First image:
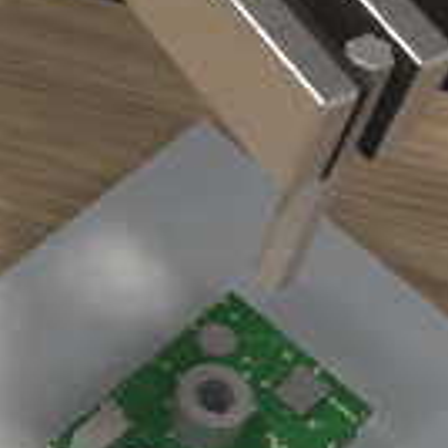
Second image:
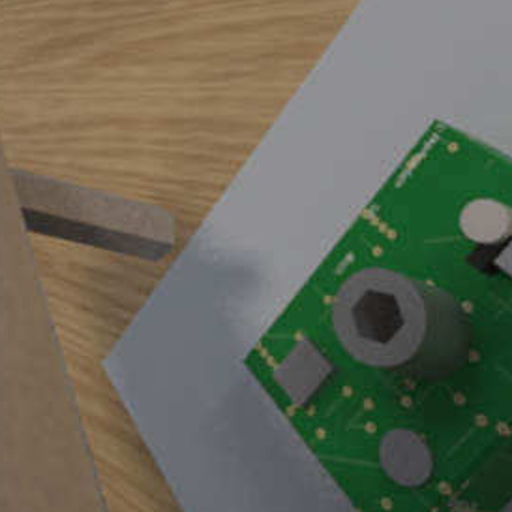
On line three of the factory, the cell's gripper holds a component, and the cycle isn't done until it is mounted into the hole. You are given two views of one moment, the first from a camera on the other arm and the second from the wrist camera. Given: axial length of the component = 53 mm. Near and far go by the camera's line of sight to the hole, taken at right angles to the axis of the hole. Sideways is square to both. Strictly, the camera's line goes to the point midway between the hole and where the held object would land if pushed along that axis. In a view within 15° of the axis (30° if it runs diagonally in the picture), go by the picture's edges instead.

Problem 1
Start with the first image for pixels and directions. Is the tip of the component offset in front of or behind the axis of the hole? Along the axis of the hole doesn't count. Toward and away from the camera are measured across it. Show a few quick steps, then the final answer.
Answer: The first image: leading end at [271, 275], hole at [215, 395]
The second image: leading end at [159, 234], hole at [376, 316]
Let g be the gap along the axis, d the offset away from the first image's camera, and s the offset to the right in the first image
s ≈ -0.2 mm
In the first image it looks 21.6 mm out along the axis: 0.55 g + 0.83 d = 21.6
In the second image it looks -1.5 mm across the axis (down is positive): 0.99 d - 0.12 s = -1.5
Solving: g = 41.6 mm, d = -1.5 mm
=> In front
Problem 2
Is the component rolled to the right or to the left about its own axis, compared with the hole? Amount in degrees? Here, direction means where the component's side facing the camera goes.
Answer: Left, 14°
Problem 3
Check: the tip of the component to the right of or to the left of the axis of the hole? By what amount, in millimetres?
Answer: Left, 0.2 mm
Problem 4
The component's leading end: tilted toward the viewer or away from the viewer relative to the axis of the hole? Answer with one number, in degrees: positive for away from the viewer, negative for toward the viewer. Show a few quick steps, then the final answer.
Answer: If it were straight, the component would be seen about 37° from end-on
It's seen about 41° from end-on
Its rear end leans 41 - 37 = 4° away from the viewer, so its leading end points toward the viewer
=> -4
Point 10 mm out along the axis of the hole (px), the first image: [228, 367]
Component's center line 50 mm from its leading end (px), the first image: [365, 63]
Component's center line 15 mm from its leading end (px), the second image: [63, 210]
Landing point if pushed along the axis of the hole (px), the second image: [381, 306]
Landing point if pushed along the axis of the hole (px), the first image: [211, 401]
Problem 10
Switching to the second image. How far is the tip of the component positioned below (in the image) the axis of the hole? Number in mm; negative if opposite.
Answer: -1.5
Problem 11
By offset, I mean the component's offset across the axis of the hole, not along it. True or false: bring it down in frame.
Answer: True
